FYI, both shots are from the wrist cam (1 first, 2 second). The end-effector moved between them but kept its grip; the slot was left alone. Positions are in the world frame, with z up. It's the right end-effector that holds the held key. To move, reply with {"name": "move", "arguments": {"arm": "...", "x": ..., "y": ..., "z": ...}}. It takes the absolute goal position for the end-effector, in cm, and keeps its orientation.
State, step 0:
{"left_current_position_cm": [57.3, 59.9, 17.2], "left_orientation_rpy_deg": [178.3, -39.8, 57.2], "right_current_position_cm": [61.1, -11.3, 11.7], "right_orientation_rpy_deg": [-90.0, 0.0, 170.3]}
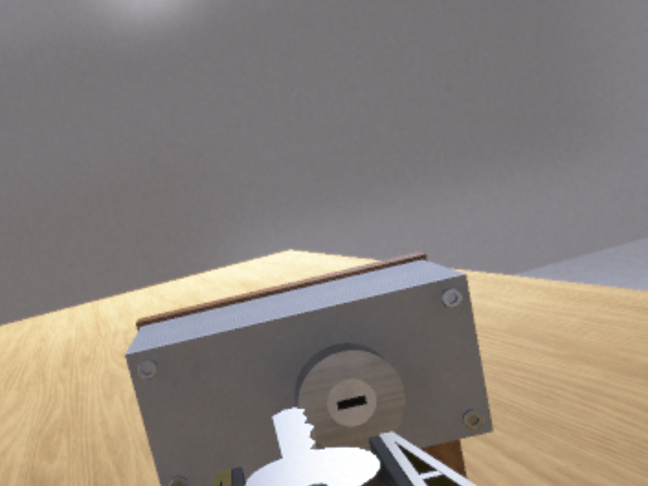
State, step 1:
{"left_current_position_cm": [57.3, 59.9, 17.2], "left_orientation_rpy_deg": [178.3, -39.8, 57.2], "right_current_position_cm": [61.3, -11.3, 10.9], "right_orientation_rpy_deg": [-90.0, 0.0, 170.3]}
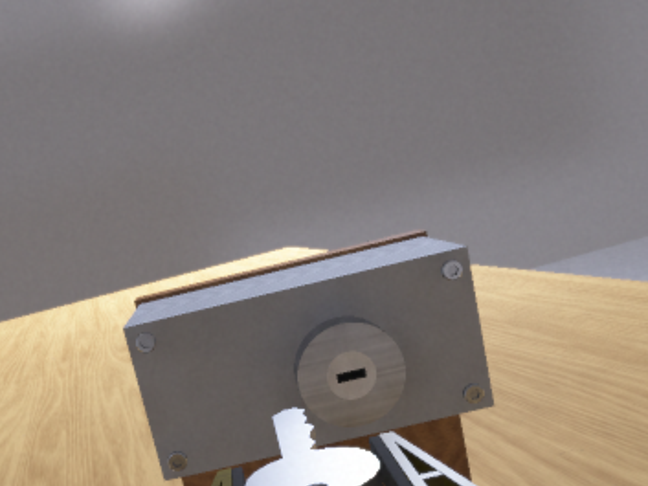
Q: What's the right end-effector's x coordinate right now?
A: 61.3 cm

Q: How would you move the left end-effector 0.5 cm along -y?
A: {"name": "move", "arguments": {"arm": "left", "x": 57.3, "y": 59.4, "z": 17.2}}

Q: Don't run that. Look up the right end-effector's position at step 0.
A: [61.1, -11.3, 11.7]
